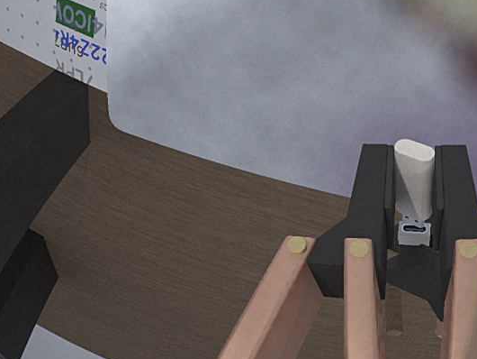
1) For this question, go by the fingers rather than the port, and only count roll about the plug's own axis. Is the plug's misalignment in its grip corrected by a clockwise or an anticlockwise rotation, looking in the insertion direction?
Anticlockwise

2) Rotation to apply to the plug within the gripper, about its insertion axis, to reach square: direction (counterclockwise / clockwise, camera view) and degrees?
counterclockwise, 27°

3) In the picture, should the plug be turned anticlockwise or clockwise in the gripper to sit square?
anticlockwise

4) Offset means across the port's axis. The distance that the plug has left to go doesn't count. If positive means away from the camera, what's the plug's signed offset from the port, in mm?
-3.1 mm

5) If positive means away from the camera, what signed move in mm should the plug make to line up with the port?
+3.1 mm

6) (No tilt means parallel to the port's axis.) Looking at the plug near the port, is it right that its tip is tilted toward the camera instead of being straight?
Yes

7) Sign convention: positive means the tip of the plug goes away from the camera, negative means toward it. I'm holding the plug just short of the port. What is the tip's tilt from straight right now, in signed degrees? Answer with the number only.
-5

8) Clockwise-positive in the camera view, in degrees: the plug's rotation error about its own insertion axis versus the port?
23°
